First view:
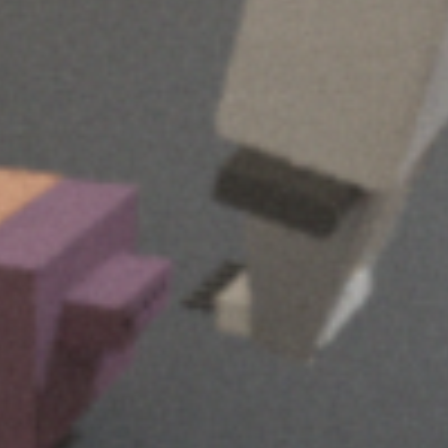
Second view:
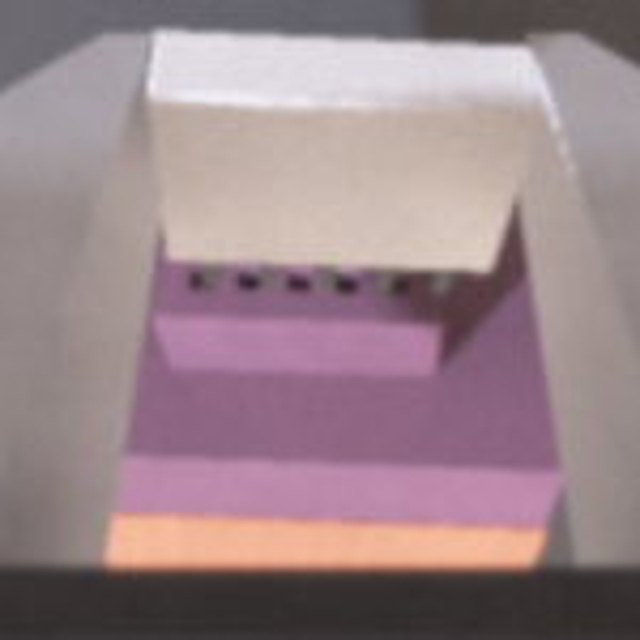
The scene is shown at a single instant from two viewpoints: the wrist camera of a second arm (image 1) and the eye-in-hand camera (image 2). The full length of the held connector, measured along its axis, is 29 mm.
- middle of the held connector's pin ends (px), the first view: [204, 282]
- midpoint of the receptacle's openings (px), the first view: [146, 305]
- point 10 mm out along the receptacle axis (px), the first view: [195, 311]
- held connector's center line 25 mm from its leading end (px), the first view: [328, 302]
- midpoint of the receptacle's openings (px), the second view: [299, 280]
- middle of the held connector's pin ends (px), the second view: [325, 282]
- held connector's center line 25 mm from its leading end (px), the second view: [344, 103]
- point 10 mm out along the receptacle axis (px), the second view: [294, 226]
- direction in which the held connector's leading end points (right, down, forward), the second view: [-0.07, 0.59, 0.80]
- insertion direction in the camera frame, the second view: [0.02, 0.60, 0.80]
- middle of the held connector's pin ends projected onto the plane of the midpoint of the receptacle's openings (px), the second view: [329, 347]
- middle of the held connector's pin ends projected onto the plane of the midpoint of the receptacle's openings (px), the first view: [141, 274]
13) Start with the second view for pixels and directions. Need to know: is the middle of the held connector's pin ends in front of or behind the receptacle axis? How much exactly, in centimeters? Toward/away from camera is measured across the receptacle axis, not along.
in front, 0.81 cm
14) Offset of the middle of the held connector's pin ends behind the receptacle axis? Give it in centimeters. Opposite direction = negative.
-0.81
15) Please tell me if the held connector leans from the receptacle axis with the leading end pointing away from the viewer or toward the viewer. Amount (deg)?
away, 1°
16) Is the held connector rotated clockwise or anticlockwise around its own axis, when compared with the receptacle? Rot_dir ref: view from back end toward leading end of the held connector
anticlockwise
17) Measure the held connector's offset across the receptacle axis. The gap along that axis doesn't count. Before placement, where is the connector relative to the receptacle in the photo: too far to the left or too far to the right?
It's too far to the right.
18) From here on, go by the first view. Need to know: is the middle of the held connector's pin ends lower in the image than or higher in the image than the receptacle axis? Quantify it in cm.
higher, 0.59 cm
